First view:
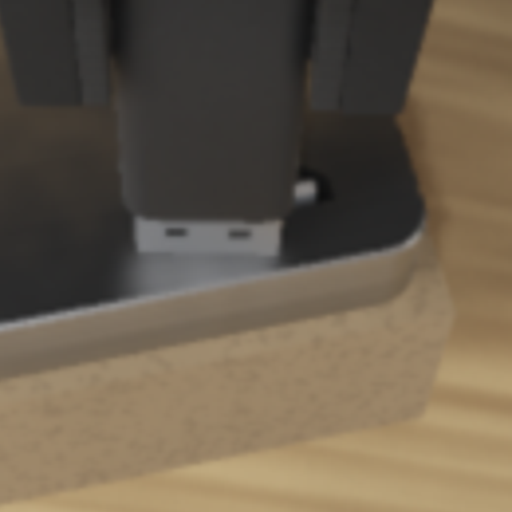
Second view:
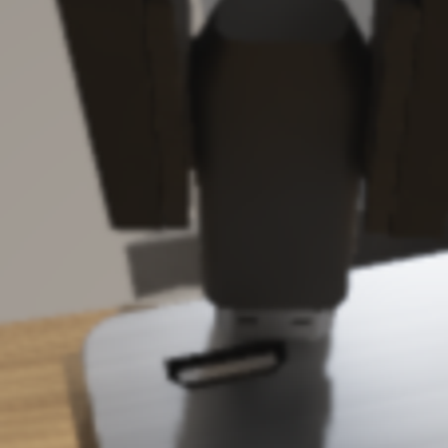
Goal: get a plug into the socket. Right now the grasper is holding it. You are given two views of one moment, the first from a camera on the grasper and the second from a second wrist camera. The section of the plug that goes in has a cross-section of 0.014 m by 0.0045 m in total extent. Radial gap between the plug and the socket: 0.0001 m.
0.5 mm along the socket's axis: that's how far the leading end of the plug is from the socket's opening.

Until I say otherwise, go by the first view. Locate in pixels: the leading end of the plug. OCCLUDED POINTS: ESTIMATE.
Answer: (208, 235)
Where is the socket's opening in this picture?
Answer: (261, 193)
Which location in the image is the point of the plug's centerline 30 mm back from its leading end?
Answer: (212, 55)
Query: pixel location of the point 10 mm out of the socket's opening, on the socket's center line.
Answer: (265, 138)
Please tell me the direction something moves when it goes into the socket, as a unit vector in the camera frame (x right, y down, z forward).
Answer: [-0.03, 0.43, 0.90]
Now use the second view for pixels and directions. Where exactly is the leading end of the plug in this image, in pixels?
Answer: (275, 323)
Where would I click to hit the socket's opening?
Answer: (227, 365)
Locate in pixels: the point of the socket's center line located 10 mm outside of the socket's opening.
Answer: (225, 319)
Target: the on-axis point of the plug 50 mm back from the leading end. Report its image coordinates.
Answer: (281, 21)
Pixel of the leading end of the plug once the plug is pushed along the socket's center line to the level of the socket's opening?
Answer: (274, 325)
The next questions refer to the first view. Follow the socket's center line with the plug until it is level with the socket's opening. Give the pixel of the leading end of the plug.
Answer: (208, 237)
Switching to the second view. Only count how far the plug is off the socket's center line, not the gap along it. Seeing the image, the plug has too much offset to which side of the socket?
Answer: The right
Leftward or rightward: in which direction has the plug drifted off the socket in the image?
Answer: Rightward
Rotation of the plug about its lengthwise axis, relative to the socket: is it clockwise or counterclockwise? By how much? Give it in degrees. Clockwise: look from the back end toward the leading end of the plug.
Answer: Clockwise, 14 degrees
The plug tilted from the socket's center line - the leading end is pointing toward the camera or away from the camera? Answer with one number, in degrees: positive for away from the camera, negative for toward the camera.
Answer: 0
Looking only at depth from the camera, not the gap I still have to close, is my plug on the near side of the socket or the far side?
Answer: It's on the far side.
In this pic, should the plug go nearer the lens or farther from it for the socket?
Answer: Nearer
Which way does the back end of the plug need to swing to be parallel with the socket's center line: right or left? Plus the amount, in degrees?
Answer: 0 degrees
